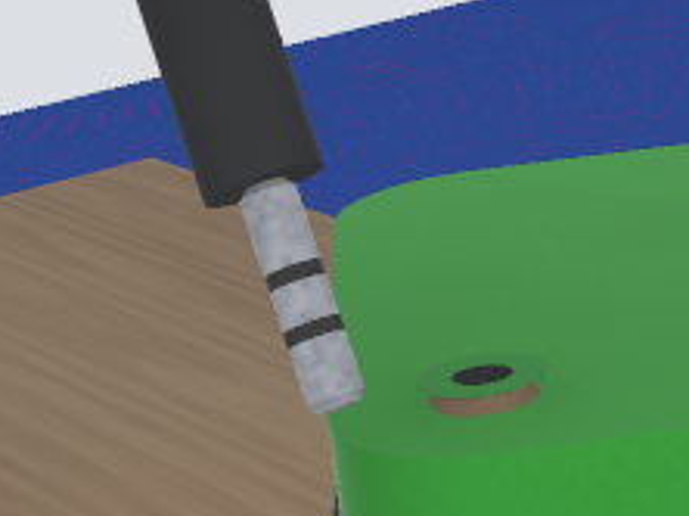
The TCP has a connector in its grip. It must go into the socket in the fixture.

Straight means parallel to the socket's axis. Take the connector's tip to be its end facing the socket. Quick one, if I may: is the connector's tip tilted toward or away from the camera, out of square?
Toward
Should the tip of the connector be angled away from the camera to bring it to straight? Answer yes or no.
yes
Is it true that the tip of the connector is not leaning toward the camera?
No
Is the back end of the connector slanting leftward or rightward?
It slants leftward.
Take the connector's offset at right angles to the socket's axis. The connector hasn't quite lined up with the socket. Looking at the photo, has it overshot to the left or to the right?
It has overshot to the left.
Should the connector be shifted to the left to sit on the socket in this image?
No
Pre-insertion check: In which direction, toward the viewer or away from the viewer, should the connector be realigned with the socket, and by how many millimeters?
Away from the viewer, 4.4 mm
